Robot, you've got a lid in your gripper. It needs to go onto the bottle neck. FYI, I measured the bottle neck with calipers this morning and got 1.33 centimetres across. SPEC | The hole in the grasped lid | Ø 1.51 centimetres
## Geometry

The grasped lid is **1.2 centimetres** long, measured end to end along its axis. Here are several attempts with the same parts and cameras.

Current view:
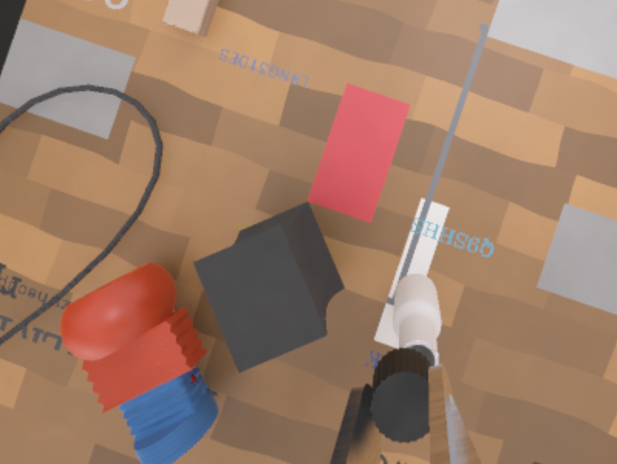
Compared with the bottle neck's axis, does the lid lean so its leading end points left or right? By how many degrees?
Left, 3°
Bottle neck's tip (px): (418, 361)
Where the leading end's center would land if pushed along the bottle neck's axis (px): (404, 364)

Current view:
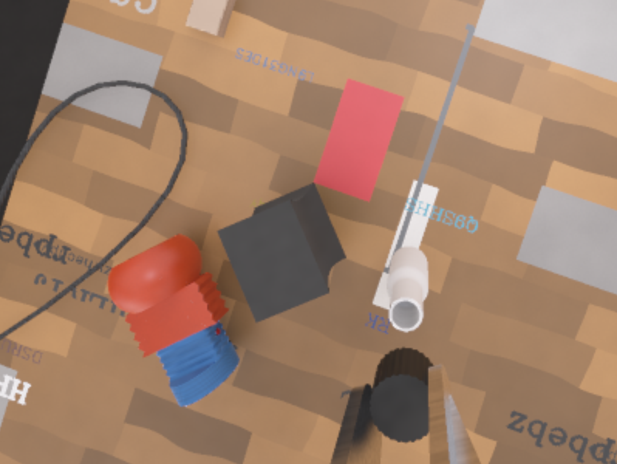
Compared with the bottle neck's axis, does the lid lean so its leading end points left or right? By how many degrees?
Right, 2°
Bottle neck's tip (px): (405, 314)
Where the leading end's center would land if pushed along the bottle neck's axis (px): (408, 322)

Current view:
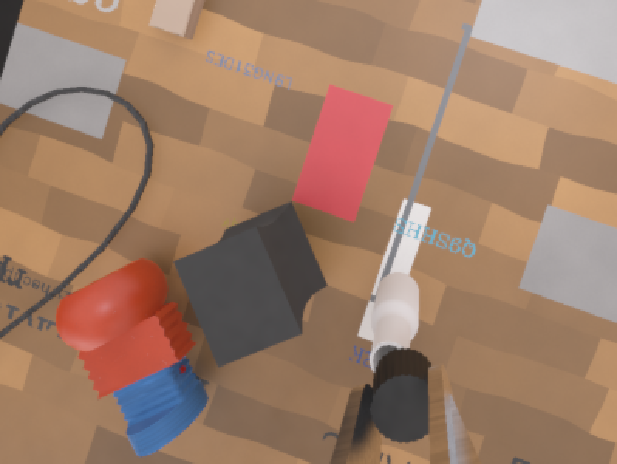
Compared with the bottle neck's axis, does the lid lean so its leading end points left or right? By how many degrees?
Left, 4°
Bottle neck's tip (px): (389, 361)
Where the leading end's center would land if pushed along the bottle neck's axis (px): (405, 358)

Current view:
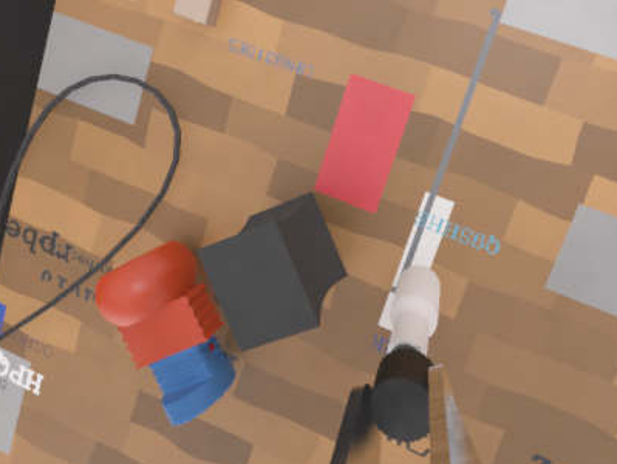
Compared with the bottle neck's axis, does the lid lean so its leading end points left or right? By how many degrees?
0°
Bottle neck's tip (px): (405, 359)
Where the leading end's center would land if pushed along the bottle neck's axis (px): (410, 359)

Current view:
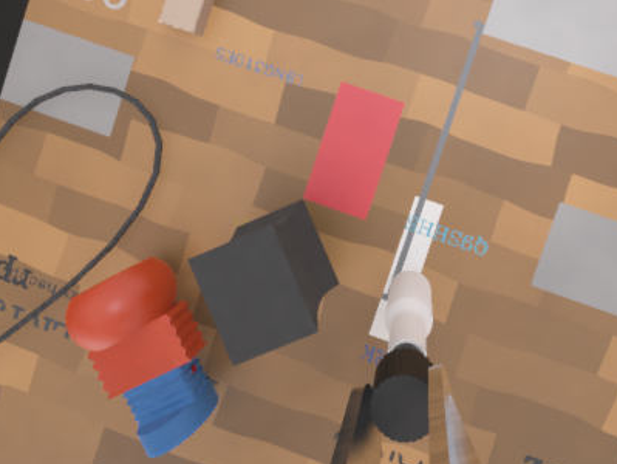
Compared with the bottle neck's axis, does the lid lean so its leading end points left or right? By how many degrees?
0°
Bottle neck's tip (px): (406, 358)
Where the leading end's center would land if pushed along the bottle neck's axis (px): (406, 358)

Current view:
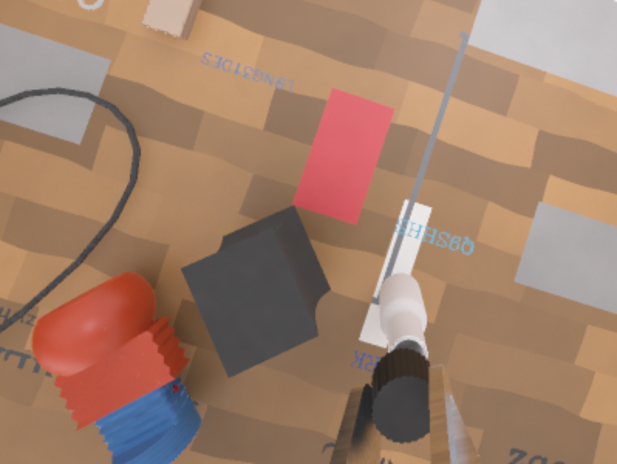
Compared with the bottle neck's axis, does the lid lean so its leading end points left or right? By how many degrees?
Left, 1°
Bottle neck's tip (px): (408, 355)
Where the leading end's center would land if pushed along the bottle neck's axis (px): (400, 354)

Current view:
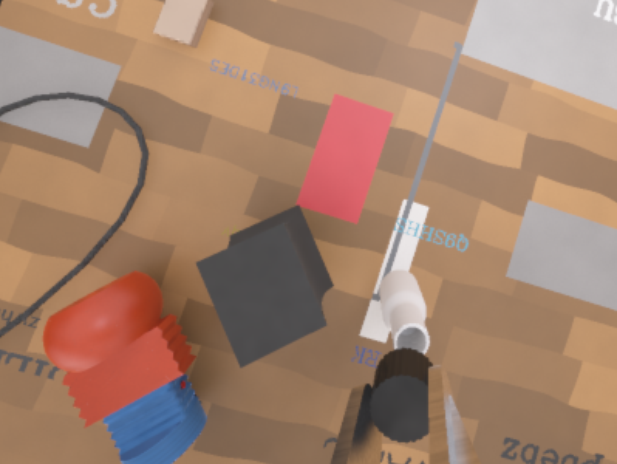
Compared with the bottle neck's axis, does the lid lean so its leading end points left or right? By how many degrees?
Right, 10°
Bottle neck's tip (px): (411, 342)
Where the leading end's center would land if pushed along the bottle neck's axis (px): (399, 341)

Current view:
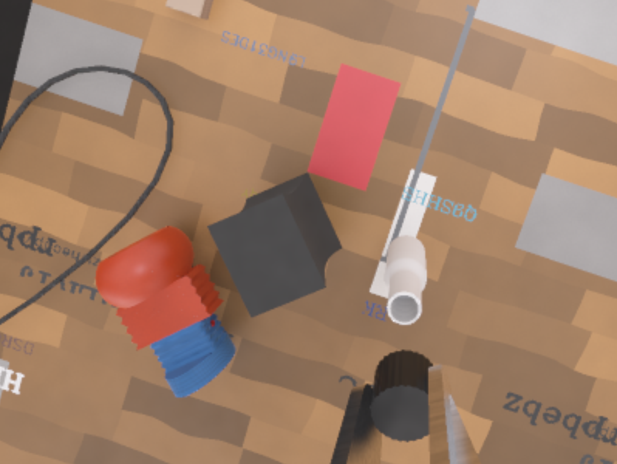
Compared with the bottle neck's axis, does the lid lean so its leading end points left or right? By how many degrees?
0°
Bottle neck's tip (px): (404, 308)
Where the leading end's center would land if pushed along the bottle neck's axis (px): (407, 319)
